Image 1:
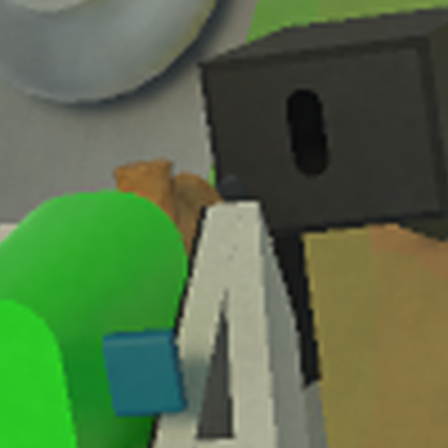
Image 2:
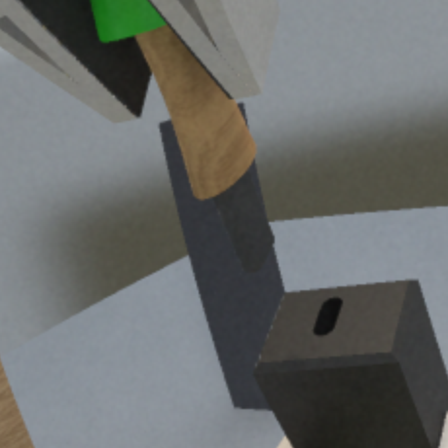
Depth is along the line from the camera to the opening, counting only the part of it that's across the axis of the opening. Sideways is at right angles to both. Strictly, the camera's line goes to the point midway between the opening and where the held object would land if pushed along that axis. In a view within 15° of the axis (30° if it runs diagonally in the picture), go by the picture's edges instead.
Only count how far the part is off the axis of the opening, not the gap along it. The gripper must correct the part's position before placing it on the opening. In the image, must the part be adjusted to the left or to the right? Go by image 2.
To the right
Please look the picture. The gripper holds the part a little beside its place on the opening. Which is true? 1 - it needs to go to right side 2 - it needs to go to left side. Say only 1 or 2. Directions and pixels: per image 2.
1
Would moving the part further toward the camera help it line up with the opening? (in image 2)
No
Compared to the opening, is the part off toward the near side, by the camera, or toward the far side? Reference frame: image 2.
Toward the near side, 3 mm.
